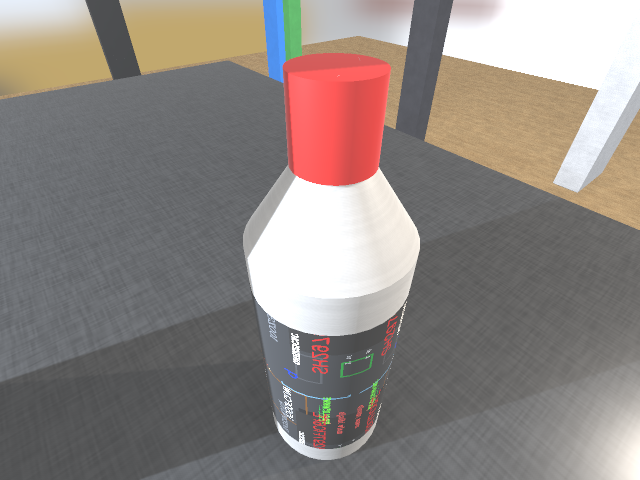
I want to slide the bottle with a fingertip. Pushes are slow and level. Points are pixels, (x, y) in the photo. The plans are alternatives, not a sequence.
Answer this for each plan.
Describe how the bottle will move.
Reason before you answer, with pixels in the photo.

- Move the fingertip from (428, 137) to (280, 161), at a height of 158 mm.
Center of mass: (328, 322)
The push is 158 mm up, and the edge of the base is 31 mm past the center of mass.
Tipping takes table friction over about 0.2, and most tables have more.
Answer: It starts to tip over.

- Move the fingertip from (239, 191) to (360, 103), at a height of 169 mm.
Center of mass: (328, 322)
The push is 169 mm up, and the edge of the base is 31 mm past the center of mass.
Tipping takes table friction over about 0.2, and most tables have more.
Answer: It starts to tip over.
